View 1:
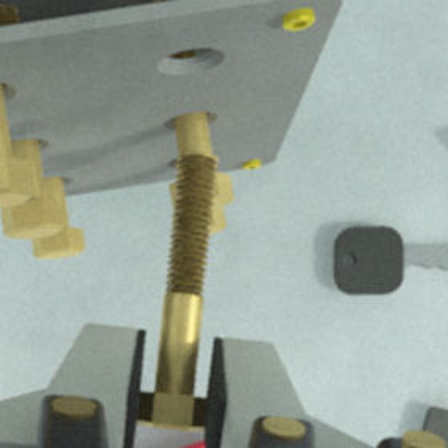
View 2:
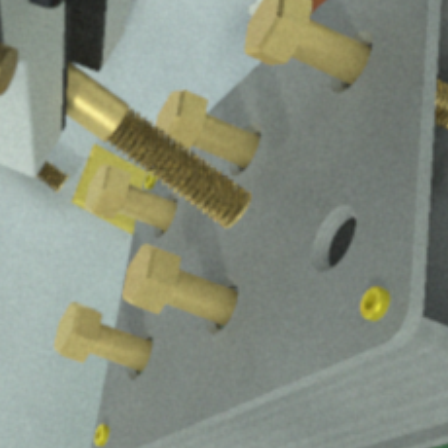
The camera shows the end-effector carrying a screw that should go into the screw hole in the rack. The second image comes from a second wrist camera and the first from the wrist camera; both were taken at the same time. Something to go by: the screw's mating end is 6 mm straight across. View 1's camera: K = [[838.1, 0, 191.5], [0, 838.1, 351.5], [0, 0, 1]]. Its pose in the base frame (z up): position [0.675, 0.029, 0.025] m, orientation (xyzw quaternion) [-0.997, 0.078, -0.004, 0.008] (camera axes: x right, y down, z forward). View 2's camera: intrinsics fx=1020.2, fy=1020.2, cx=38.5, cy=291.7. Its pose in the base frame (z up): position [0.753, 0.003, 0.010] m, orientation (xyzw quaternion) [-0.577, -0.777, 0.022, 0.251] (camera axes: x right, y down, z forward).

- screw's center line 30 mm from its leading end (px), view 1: (177, 363)
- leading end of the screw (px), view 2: (238, 211)
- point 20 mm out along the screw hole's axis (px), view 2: (202, 184)
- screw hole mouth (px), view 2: (333, 238)
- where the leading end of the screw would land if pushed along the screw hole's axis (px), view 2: (316, 243)
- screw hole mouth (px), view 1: (191, 62)
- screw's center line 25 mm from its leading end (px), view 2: (86, 101)
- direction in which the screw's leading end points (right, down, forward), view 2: [0.82, 0.55, 0.16]
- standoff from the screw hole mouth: 12.3 mm
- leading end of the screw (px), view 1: (198, 156)
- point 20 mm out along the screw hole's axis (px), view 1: (213, 202)
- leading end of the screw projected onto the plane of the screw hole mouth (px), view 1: (185, 72)
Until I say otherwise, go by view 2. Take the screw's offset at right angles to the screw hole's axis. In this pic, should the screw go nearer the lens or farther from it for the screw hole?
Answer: Nearer
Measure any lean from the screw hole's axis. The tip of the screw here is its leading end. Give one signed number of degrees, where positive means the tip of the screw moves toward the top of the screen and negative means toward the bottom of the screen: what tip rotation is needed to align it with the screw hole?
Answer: 13
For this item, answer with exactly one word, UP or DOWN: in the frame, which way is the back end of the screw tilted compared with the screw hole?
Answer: UP
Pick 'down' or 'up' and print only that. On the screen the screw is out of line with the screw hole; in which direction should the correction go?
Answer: up
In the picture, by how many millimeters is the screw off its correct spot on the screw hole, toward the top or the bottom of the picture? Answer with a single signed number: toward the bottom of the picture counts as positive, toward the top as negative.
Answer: +1.5 mm
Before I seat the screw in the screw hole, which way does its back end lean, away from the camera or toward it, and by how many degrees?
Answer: Away from the camera, by 8 degrees.
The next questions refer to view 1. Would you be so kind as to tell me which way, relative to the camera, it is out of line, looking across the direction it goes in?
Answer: Away from the camera
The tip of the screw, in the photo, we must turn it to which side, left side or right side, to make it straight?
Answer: left
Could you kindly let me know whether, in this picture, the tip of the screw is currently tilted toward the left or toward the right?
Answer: The tip is tilted toward the right.
